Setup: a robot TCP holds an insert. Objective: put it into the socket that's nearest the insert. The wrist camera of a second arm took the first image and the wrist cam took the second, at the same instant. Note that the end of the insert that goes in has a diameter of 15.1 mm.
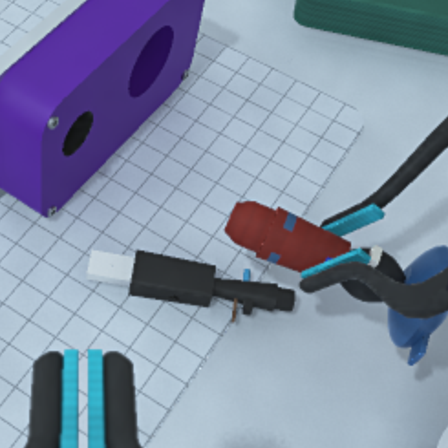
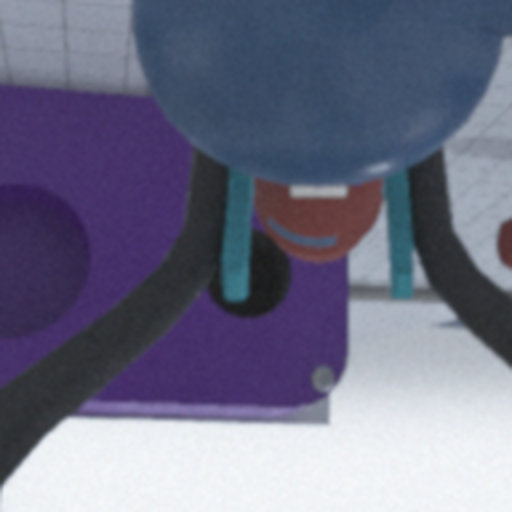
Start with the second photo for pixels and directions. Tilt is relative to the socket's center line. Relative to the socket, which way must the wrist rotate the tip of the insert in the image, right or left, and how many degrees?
Left, 13.1 degrees
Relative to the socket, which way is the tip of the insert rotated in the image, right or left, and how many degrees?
Right, 13.1 degrees
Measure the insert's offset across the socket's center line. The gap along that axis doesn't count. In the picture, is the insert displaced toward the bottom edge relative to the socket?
Yes
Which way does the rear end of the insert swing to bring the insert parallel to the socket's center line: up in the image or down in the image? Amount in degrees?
Down, 4.1°
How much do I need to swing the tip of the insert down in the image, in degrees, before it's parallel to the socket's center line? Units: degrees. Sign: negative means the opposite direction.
-4.1
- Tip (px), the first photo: (229, 216)
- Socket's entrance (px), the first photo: (78, 133)
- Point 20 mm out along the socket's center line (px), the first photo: (124, 161)
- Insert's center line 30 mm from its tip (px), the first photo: (317, 253)
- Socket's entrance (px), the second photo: (248, 272)
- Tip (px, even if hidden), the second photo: (318, 220)
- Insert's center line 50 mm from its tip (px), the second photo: (318, 73)
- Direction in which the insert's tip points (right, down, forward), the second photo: [0.01, 0.48, 0.88]
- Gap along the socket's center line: 62 mm
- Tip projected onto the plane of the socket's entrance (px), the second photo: (246, 294)
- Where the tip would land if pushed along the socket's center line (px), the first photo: (78, 125)
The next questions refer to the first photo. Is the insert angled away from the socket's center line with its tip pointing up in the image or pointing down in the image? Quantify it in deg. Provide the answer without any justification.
Down, 8.3°
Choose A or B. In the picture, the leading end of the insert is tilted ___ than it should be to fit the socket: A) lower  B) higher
A
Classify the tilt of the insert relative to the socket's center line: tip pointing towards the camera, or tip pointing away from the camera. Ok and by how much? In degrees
Towards, 11.0°
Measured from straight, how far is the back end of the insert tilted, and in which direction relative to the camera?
11.0°, away from the camera
